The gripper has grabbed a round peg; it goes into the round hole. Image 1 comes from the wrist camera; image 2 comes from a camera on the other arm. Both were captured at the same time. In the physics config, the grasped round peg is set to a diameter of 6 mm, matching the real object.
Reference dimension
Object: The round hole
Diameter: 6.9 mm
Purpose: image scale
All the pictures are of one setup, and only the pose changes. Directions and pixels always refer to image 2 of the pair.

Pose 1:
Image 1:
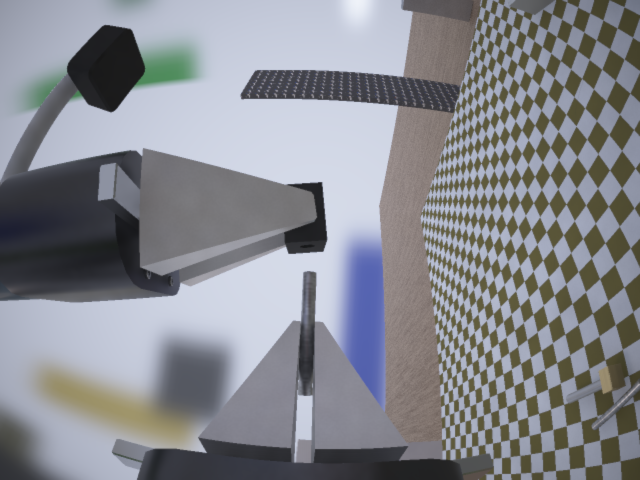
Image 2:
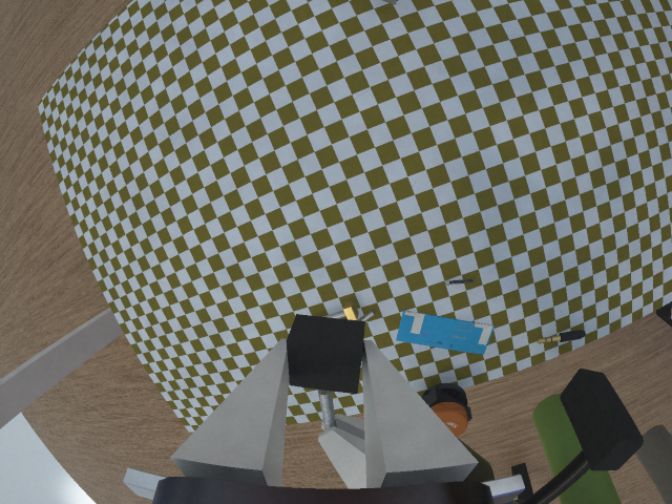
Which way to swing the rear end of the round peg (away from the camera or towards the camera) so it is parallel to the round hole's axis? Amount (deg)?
8° away
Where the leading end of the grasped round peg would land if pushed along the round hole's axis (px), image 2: (325, 373)
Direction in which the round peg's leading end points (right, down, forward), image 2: [-0.11, -0.94, -0.31]
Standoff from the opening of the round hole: 11 mm

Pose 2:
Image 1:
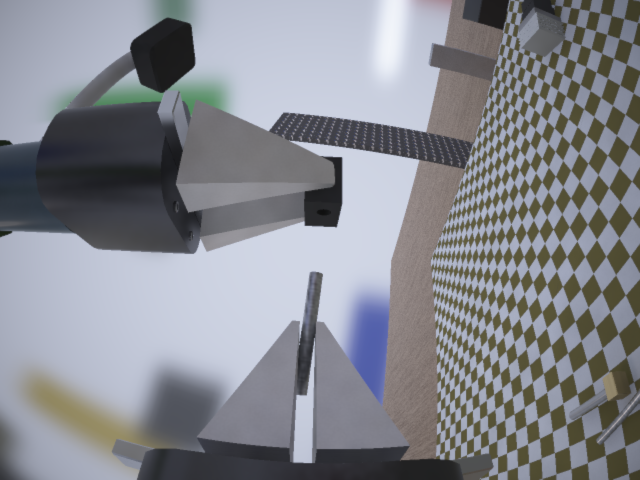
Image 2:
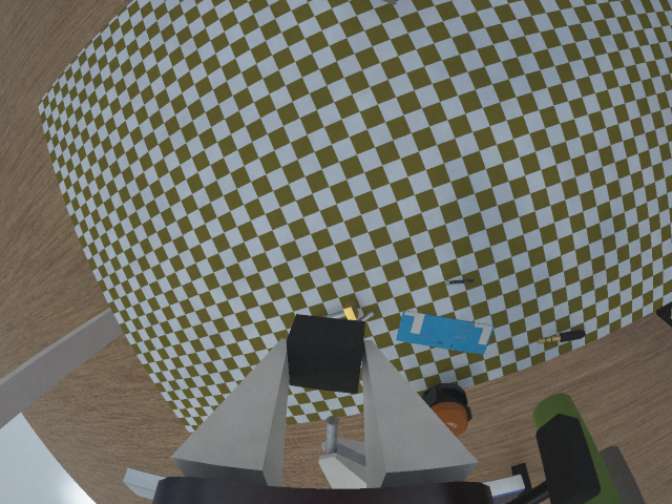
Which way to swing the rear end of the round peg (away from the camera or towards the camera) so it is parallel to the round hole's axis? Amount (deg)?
6° away
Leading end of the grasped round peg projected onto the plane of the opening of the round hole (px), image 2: (334, 379)
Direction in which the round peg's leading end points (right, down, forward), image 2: [0.03, -0.93, -0.35]
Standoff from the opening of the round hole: 30 mm
